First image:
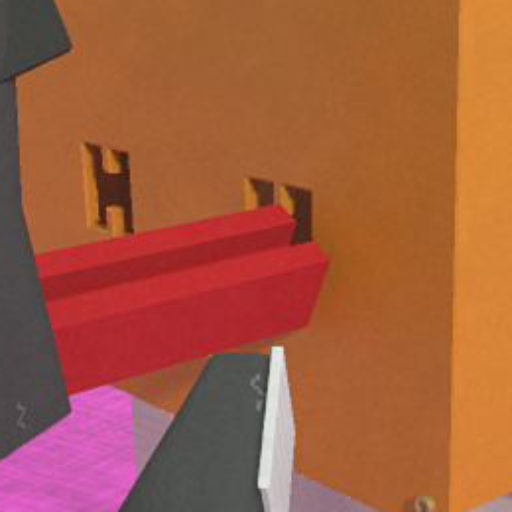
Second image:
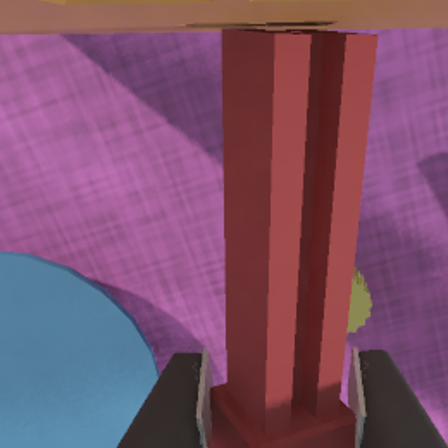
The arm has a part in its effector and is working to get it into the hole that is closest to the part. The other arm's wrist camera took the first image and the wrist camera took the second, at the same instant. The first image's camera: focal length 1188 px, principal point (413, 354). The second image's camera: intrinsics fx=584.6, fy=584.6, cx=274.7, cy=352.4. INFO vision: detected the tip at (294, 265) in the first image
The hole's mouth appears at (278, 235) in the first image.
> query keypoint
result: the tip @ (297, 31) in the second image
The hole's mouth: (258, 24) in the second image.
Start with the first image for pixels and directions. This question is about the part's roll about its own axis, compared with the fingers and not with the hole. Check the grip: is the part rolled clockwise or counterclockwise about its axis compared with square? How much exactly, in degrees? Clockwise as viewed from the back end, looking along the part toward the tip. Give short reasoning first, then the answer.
Across its tip, its midline runs from (269, 237) to (318, 294)
Square in the fingers, that would run from (268, 257) to (321, 273)
So it's rolled about 29° clockwise
So: clockwise, 29°

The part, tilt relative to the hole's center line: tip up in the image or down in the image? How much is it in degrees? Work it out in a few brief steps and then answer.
Tip at (294, 265)
30 mm back along its center line: (145, 302)
If it were straight, that would be at (148, 295)
The difference has a component of 6.0 px down in the image
At about 6.21 px/mm, that's 6.0 / 6.21 = 1.0 mm
Its back end leans asin(1.0 / 30) = 2° that way, so its tip points up in the image
So: up, 2°

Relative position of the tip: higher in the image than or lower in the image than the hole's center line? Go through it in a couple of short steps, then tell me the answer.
Tip at (294, 265), hole at (278, 235)
Gap along the axis ≈ 0.8 mm
Pushed straight in, it lands at (297, 264)
Its miss has a component of 32.7 px down in the image
Scale that way ≈ 5.61 px/mm
Offset = 32.7 / 5.61 = 5.8 mm
So: lower

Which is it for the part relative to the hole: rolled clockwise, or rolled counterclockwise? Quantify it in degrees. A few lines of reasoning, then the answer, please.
Across its tip, its midline runs from (269, 237) to (318, 294)
Matched to the hole, that would run from (268, 257) to (321, 273)
So it's rolled about 29° clockwise
So: clockwise, 29°

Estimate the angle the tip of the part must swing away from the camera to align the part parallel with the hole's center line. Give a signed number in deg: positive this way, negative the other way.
3

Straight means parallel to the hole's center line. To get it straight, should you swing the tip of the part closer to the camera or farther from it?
farther

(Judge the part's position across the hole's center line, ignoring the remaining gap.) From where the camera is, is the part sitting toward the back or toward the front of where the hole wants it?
front

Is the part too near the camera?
Yes
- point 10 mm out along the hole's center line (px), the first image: (233, 243)
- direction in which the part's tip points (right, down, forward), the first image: [0.74, -0.25, 0.62]
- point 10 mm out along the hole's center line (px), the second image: (260, 107)
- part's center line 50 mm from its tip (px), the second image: (283, 345)
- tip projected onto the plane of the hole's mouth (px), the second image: (297, 25)

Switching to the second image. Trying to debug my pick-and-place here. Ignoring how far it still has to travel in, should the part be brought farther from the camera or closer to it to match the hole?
Closer

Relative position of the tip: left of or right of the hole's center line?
right

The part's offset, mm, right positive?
5.2 mm

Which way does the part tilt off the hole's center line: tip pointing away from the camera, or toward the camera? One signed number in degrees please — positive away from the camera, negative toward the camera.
-3

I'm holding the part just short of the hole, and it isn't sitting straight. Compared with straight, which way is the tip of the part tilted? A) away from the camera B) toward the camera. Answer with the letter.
B
